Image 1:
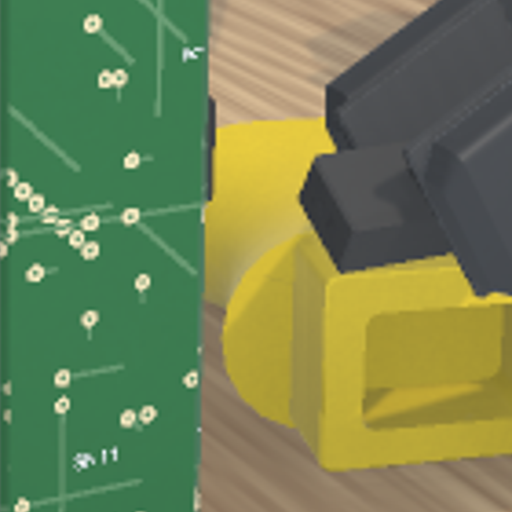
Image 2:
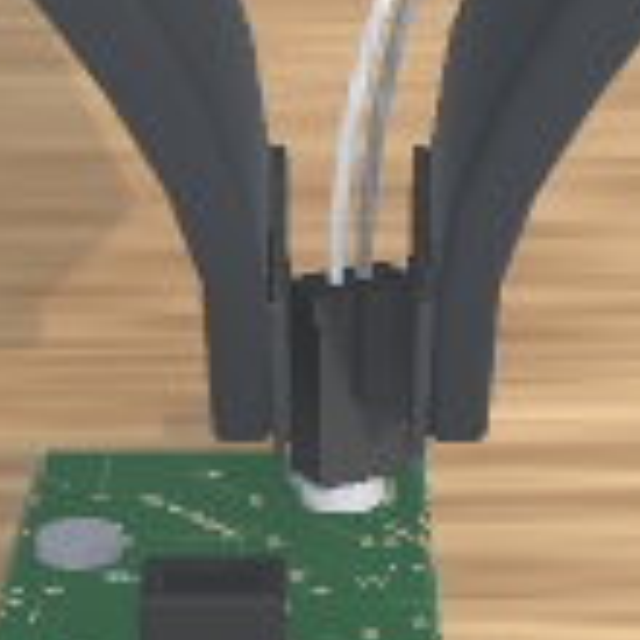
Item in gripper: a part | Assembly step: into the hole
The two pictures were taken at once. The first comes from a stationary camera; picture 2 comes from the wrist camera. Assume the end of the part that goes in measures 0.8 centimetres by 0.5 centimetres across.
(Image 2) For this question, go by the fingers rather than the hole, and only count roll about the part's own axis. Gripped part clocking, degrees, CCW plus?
+29.8°
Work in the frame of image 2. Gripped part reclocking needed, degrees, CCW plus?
-29.8°
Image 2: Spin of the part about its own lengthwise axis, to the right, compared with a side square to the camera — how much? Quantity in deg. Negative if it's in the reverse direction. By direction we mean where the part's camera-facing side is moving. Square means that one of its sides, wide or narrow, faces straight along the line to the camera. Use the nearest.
30.3
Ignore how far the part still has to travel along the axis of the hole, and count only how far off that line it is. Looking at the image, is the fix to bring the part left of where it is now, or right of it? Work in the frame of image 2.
The fix is to bring it left.
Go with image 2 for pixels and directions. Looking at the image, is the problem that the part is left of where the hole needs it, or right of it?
It's right of it.
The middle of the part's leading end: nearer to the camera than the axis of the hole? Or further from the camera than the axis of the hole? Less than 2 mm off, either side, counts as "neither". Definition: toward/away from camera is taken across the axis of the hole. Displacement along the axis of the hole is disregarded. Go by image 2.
further
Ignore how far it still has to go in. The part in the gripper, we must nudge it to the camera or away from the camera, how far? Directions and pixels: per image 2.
To the camera, 4.5 mm.
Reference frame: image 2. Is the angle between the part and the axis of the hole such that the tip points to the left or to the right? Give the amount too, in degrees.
0.0 degrees
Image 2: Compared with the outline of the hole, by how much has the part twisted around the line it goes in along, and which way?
Anticlockwise, 29.8°.
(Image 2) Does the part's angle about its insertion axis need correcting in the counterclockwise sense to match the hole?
No.
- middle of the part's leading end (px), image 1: (324, 215)
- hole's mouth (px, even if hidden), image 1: (183, 128)
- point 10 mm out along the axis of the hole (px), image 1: (294, 112)
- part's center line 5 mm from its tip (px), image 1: (379, 205)
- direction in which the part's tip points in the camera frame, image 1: [-0.84, 0.11, -0.53]
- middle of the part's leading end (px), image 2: (349, 472)
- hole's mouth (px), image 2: (212, 576)
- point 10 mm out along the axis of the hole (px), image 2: (208, 456)
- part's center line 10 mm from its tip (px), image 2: (349, 350)
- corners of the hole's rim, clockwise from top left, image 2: (161, 562), (265, 562), (263, 590), (157, 590)
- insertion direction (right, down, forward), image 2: [-0.01, 0.85, 0.52]
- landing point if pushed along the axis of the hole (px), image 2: (349, 551)
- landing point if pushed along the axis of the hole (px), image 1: (247, 228)
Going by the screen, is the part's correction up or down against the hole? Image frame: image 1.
The correction is up on the screen.
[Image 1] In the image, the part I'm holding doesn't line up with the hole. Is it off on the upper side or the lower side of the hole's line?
lower
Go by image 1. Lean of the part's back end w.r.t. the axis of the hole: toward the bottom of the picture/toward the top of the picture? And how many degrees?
0.0 degrees
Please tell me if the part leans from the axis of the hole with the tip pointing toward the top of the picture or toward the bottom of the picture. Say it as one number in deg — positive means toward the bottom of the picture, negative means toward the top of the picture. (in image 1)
0.0
